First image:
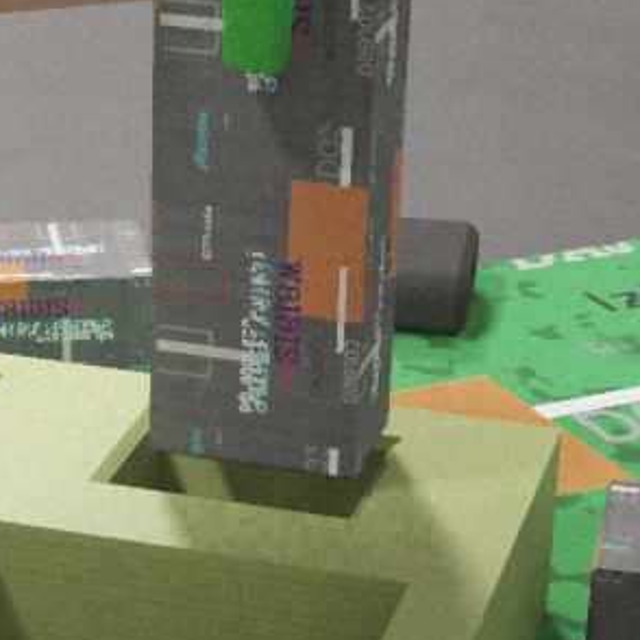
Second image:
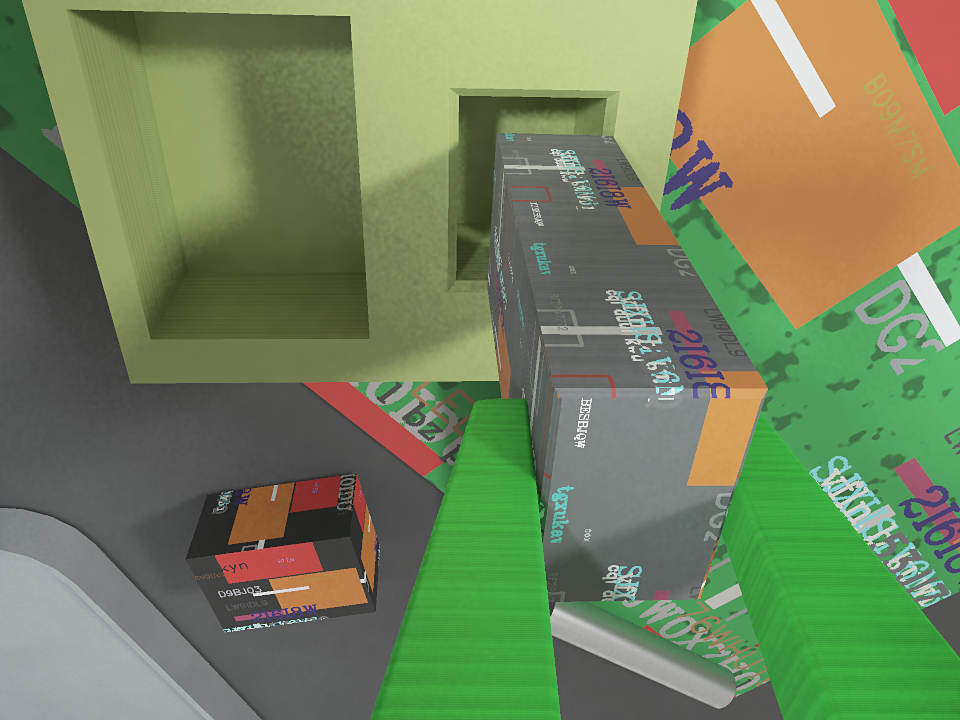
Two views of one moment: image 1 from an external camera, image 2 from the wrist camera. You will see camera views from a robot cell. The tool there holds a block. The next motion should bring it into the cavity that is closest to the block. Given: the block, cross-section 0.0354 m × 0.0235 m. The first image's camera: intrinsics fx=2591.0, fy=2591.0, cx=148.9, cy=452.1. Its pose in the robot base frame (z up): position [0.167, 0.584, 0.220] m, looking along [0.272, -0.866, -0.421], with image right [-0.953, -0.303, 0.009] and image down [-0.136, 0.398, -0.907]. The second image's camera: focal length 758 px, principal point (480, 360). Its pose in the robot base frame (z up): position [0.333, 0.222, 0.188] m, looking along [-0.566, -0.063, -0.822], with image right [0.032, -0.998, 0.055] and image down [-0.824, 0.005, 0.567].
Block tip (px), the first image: (270, 439)
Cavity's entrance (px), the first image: (248, 458)
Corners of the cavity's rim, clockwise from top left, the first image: (156, 408), (389, 440), (348, 513), (102, 477)
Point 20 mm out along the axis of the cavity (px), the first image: (251, 349)
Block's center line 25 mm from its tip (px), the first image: (274, 301)
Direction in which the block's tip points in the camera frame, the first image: [-0.01, 0.91, 0.42]
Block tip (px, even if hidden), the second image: (546, 215)
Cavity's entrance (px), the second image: (527, 199)
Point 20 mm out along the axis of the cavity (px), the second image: (538, 239)
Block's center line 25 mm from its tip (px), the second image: (563, 269)
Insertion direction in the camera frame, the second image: [-0.06, -0.57, 0.82]
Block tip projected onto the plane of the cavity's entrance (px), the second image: (544, 210)
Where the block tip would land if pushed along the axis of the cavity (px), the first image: (269, 451)
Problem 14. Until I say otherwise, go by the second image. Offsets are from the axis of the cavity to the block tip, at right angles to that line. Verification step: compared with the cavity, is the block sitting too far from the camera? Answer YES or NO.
YES
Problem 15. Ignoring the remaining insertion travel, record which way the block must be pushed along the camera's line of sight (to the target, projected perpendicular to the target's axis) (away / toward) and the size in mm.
Toward, 3.8 mm
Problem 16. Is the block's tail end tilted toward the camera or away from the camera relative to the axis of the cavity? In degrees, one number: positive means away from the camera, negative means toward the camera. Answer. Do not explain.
0
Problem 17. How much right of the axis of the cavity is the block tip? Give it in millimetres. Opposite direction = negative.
+2.8
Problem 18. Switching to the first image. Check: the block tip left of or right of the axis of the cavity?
Right
